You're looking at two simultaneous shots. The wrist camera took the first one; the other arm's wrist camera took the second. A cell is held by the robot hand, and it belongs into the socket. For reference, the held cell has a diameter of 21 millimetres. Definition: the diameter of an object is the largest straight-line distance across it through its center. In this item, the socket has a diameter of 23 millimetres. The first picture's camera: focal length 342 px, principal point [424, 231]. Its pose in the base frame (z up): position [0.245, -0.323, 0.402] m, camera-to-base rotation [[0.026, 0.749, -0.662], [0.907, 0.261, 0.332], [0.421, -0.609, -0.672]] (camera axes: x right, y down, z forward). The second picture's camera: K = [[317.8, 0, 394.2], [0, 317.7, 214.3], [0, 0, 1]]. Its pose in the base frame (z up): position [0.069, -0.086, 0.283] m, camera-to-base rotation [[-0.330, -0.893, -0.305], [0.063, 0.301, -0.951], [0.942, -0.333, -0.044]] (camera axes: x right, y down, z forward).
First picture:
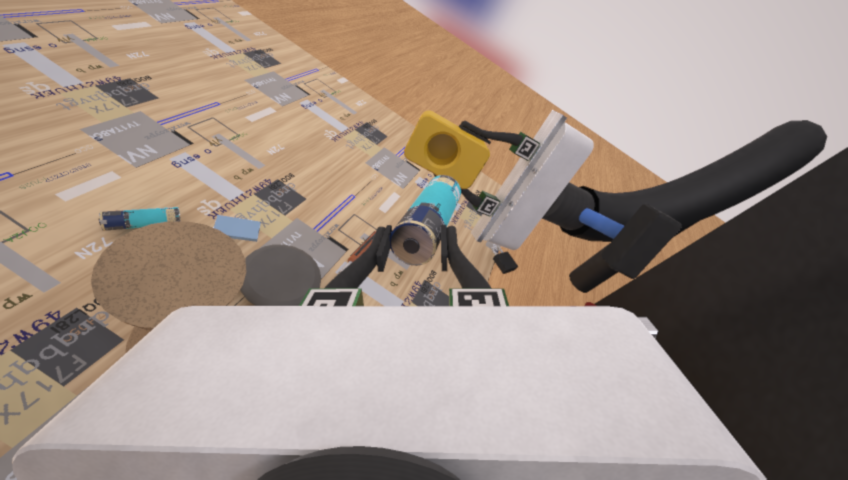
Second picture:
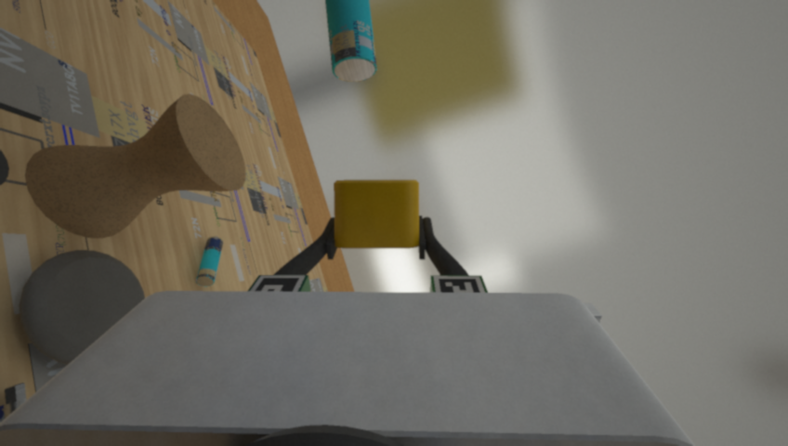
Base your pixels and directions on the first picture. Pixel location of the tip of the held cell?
[443, 191]
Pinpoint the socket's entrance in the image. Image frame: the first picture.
[442, 150]
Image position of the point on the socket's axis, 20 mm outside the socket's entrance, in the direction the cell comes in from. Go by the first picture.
[442, 156]
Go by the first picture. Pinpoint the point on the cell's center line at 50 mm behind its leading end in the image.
[423, 225]
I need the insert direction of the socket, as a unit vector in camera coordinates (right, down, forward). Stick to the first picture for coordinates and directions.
[0.04, -0.42, 0.90]
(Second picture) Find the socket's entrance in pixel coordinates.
[381, 182]
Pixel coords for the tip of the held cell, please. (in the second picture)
[354, 70]
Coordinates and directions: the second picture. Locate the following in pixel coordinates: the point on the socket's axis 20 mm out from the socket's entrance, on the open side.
[381, 141]
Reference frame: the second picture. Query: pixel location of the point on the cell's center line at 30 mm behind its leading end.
[348, 11]
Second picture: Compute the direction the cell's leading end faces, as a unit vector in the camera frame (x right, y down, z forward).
[0.11, 0.99, -0.10]
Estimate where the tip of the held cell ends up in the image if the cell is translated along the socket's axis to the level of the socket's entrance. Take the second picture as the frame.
[356, 181]
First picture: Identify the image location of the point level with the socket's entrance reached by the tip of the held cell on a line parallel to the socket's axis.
[443, 169]
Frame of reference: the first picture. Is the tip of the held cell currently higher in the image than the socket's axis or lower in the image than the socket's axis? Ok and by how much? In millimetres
Lower, 14 mm
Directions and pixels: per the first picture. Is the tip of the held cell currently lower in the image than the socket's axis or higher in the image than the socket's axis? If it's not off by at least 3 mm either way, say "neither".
Lower
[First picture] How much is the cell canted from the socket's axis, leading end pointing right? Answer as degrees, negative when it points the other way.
12
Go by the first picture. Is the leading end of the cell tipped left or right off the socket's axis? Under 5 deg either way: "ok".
Right
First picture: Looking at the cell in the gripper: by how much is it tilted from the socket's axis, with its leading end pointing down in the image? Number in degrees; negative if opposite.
-1
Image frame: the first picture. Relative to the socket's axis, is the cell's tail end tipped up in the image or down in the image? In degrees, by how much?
Down, 1 deg
